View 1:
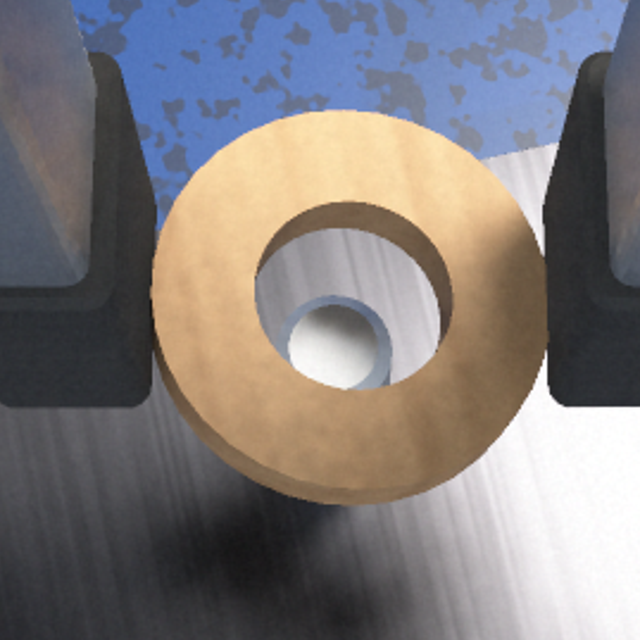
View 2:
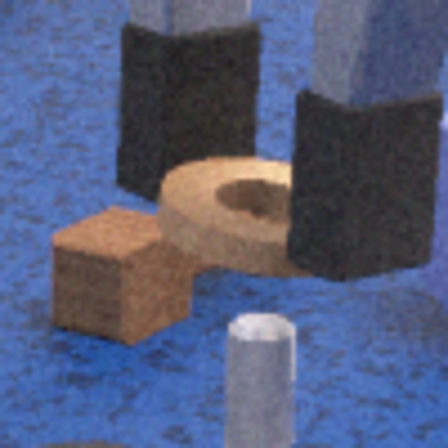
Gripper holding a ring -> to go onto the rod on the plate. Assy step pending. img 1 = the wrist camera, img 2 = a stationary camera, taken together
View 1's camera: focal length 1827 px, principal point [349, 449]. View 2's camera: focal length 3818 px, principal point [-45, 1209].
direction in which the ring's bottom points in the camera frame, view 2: [-0.11, 0.79, 0.60]
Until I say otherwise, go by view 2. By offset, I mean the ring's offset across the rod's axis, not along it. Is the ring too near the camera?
Yes
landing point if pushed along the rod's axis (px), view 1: [345, 363]
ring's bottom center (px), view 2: [260, 235]
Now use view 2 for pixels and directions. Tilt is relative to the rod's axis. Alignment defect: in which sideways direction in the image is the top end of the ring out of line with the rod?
Right
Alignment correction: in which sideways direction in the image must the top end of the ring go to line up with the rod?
Left
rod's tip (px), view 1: [333, 347]
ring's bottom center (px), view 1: [344, 318]
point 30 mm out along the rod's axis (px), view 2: [270, 53]
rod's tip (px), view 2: [262, 321]
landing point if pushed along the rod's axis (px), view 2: [258, 325]
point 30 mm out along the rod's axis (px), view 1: [328, 181]
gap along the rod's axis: 10 mm
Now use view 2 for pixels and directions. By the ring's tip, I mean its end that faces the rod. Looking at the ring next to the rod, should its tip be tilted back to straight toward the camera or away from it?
Its tip should be tilted back toward the camera.
